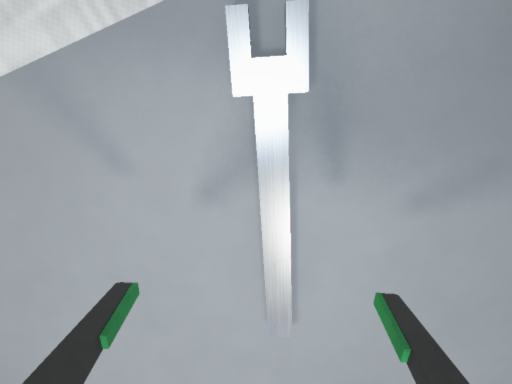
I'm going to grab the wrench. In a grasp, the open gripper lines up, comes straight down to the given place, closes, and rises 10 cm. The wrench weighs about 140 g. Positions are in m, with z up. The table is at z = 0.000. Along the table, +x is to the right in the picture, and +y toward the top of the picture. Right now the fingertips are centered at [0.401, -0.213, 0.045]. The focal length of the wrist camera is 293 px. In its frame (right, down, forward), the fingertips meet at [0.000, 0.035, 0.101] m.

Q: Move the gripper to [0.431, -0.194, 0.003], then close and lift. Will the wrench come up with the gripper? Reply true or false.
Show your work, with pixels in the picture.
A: Open fingertips: [234, 191] and [415, 198]
Their height above the table: 0.003 m
Way in: clear.
The fingers overlap it by 0.004 m from their tips.
Width at the pads: 0.012 m
Once gripped, the pads press on it head-on.
Weight: about 140 g
Center of mass: [274, 189], 0.002 m horizontally from the middle of where it's gripped
The pads can hold that.
Answer: true
